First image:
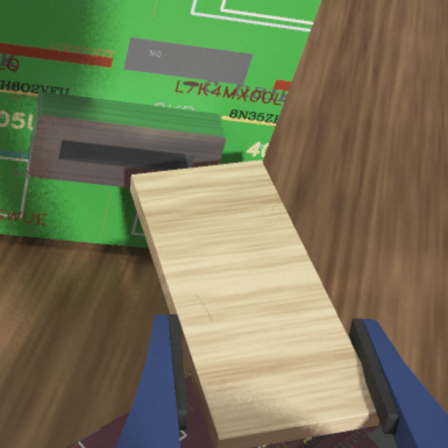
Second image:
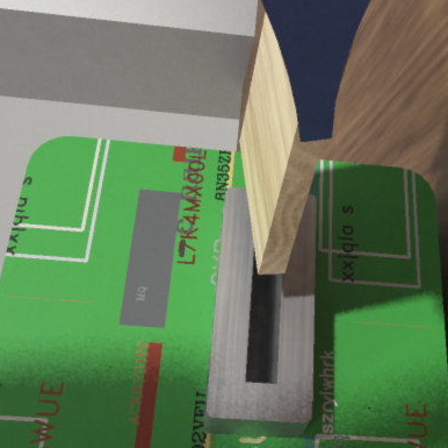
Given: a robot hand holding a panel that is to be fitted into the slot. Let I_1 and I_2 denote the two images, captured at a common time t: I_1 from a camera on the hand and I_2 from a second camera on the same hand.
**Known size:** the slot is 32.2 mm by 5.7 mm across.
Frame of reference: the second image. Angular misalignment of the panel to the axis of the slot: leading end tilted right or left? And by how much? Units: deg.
0°

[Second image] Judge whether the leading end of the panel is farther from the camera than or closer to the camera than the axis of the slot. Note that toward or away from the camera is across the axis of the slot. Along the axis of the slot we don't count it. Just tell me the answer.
farther

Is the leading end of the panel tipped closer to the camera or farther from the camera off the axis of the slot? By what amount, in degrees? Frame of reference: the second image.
closer, 9°

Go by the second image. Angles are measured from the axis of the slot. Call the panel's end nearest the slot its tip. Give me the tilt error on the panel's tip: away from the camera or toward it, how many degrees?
Toward the camera, 9°

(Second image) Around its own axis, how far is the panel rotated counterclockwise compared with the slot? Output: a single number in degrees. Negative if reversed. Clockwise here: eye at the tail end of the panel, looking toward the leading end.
+9

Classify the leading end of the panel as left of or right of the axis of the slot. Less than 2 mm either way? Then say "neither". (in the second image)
left
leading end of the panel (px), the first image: (195, 174)
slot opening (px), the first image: (127, 157)
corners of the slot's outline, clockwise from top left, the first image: (61, 139), (195, 155), (189, 173), (58, 159)
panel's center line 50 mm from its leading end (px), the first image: (264, 343)
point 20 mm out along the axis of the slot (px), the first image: (133, 212)
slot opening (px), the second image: (265, 296)
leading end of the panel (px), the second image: (260, 203)
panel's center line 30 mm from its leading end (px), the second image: (286, 95)
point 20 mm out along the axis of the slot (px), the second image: (278, 249)
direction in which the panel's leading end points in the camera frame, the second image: [-0.20, 0.71, 0.68]
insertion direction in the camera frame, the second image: [-0.17, 0.60, 0.79]
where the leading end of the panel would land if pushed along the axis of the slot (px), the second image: (256, 221)
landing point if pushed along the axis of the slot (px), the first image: (192, 155)
